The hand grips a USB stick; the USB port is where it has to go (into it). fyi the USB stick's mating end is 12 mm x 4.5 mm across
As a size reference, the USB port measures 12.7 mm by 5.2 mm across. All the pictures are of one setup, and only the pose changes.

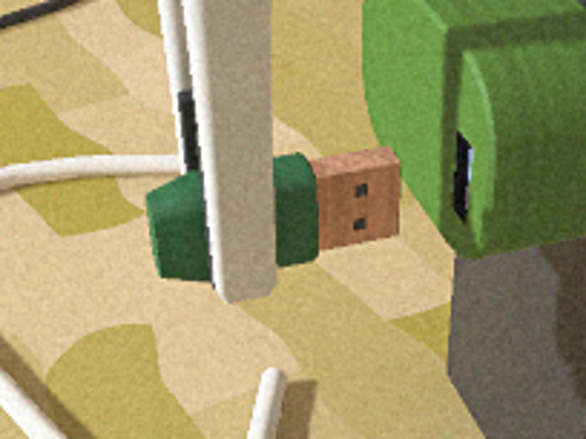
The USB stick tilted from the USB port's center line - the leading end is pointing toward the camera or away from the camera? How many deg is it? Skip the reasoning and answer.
0°

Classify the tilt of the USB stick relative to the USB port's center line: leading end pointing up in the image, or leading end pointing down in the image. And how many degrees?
0°

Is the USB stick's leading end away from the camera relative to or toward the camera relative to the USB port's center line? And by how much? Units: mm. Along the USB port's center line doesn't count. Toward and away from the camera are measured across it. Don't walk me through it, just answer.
0.0 mm
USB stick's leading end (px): (394, 191)
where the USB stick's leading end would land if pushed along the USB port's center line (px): (462, 178)

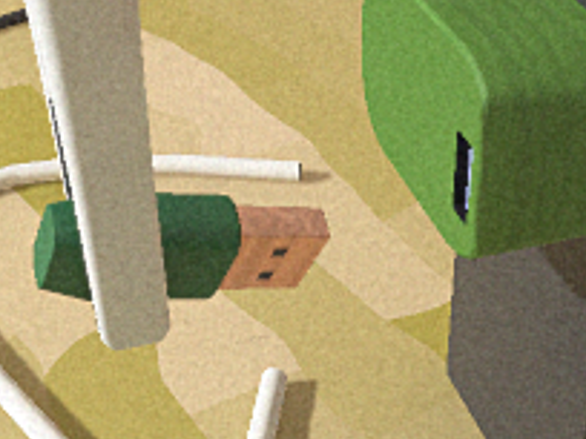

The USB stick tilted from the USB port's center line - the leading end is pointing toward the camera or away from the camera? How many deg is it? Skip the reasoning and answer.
away, 13°

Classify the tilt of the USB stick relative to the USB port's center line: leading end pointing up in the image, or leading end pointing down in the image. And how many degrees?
down, 11°

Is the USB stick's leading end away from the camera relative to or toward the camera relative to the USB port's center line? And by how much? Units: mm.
toward, 8.6 mm
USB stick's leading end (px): (309, 249)
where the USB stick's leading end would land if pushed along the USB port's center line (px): (492, 213)

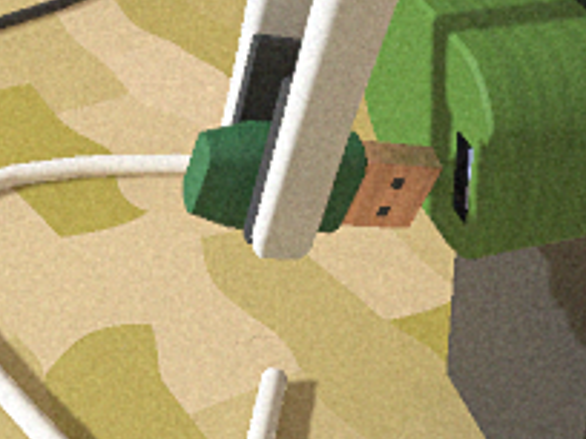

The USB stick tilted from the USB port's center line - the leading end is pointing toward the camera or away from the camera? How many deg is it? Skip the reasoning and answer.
away, 12°

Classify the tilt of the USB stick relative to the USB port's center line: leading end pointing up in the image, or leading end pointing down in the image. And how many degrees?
down, 13°

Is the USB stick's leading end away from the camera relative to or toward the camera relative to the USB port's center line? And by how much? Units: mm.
away, 4.2 mm
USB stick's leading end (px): (421, 188)
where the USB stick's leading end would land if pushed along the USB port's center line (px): (451, 182)

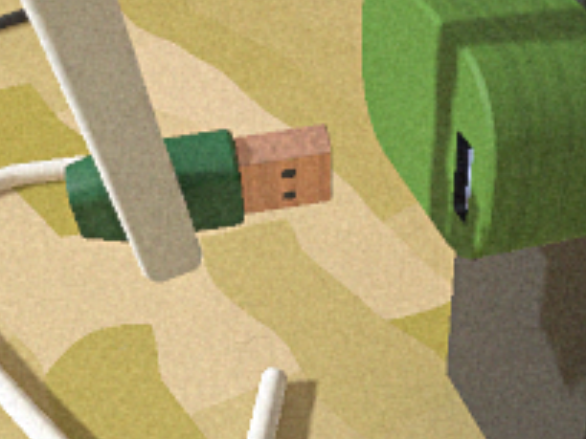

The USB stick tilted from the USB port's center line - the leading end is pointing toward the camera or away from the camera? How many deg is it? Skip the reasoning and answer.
toward, 8°

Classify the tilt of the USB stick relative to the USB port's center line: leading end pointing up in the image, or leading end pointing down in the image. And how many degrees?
down, 1°

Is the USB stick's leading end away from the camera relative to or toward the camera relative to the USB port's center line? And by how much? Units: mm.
toward, 2.7 mm
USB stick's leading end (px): (328, 163)
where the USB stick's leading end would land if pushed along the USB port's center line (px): (462, 139)

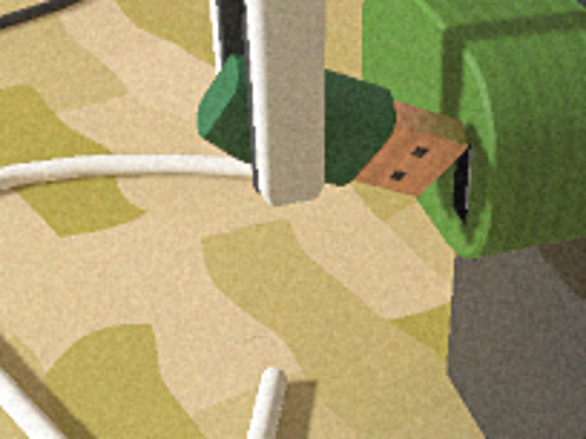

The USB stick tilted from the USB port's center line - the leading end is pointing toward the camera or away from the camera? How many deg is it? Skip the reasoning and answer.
away, 16°

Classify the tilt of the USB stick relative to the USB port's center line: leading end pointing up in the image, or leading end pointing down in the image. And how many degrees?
down, 21°

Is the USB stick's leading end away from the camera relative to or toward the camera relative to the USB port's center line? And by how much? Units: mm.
toward, 2.2 mm
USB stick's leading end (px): (440, 160)
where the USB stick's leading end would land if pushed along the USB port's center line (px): (464, 155)
